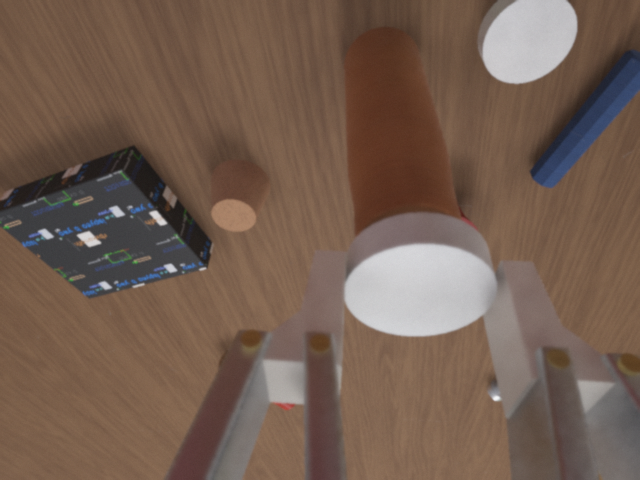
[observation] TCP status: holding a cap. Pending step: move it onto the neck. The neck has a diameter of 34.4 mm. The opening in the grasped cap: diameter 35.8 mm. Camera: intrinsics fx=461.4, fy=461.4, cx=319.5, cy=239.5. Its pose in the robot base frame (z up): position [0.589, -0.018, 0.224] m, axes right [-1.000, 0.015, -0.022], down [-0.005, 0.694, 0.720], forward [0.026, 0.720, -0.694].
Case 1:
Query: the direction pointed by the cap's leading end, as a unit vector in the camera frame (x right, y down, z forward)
[0.07, -0.72, 0.69]
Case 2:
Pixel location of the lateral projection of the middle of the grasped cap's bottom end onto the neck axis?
(414, 275)
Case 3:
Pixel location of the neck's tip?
(409, 245)
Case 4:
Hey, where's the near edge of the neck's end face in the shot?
(403, 207)
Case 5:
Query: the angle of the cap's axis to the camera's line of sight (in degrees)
49°
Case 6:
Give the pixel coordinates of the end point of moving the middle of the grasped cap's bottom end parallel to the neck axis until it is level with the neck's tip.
(410, 233)
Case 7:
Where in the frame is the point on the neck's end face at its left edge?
(358, 253)
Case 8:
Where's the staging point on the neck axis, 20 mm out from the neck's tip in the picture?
(417, 296)
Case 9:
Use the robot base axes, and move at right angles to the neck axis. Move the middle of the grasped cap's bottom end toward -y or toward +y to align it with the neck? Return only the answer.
+y
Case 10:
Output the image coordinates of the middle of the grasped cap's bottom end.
(415, 263)
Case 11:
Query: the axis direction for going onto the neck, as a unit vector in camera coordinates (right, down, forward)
[0.02, -0.72, 0.69]
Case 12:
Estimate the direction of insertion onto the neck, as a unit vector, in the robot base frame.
[0.00, 0.00, -1.00]
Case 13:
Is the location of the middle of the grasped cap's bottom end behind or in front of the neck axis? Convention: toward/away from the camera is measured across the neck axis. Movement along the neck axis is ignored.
in front
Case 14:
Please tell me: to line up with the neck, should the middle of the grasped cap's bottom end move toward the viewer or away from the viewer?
away
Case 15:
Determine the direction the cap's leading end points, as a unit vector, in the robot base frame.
[-0.05, 0.00, -1.00]
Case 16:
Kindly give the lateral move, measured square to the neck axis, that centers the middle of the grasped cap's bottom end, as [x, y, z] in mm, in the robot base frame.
[-0.4, 5.2, 0.0]
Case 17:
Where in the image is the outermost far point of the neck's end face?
(415, 277)
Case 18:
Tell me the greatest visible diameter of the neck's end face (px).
106 px
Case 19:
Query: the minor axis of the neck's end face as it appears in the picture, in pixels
71 px
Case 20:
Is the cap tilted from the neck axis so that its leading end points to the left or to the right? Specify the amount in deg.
right, 3°
